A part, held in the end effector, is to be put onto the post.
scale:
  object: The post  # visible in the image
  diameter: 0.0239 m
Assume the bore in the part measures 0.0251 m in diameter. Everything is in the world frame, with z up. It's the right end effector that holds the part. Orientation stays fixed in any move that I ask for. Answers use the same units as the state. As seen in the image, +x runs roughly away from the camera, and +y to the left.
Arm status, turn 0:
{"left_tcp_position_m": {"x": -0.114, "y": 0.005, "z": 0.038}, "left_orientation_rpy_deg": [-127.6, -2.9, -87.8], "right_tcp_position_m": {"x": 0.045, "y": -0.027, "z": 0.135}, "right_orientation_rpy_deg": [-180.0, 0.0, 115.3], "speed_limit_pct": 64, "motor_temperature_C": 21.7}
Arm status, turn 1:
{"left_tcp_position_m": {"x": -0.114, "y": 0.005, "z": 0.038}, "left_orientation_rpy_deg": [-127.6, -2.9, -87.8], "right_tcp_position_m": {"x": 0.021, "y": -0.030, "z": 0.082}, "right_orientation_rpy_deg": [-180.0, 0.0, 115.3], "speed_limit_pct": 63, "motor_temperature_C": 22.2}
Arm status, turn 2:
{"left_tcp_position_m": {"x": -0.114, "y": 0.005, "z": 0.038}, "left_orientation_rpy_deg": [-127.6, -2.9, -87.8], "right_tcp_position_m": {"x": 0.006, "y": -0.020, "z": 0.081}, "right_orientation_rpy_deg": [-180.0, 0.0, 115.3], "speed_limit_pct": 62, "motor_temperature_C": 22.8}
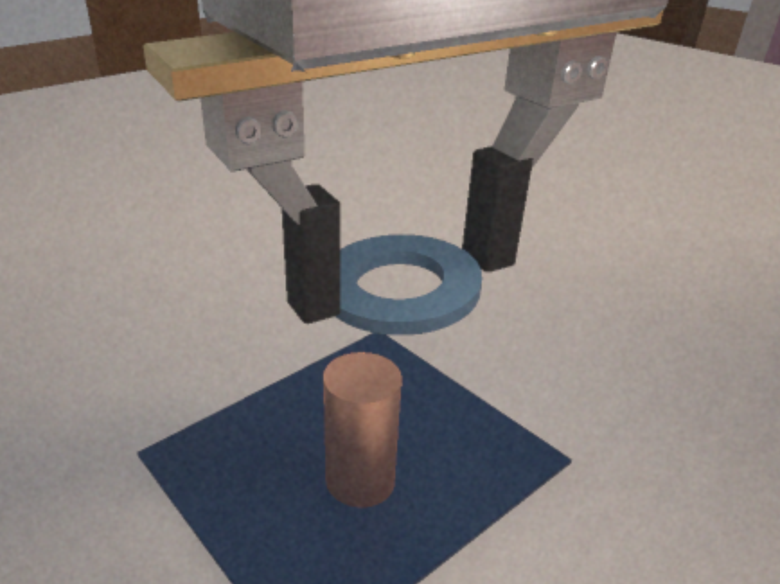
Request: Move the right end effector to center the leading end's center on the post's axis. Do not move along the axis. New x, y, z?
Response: {"x": 0.000, "y": -0.010, "z": 0.081}
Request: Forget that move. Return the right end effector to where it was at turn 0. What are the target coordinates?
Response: {"x": 0.045, "y": -0.027, "z": 0.135}
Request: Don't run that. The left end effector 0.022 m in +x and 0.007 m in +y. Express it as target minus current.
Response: {"x": 0.022, "y": 0.007, "z": 0.000}
